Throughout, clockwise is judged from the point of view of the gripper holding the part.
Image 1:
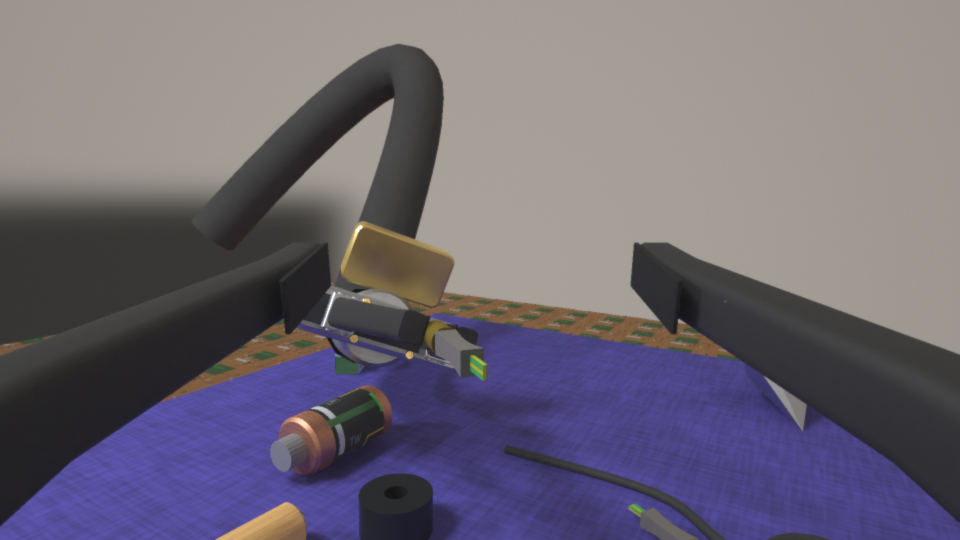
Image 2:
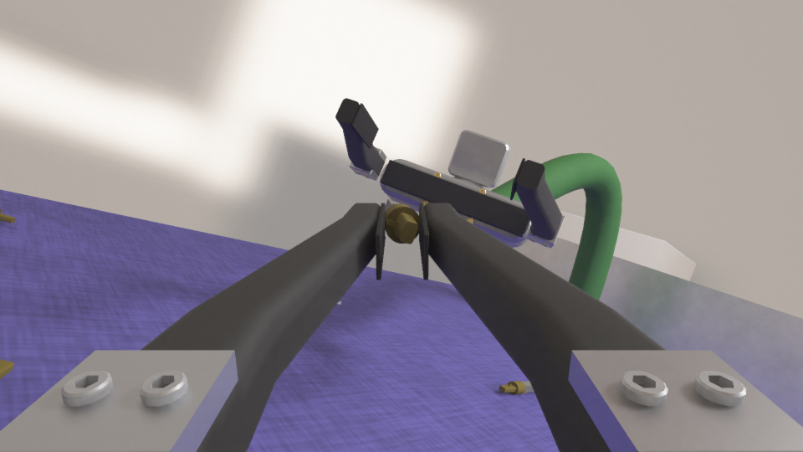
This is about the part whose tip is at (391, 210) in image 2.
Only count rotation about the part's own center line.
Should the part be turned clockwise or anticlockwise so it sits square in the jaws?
Anticlockwise

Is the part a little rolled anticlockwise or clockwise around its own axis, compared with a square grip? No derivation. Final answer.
Clockwise

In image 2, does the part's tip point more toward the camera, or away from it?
Away
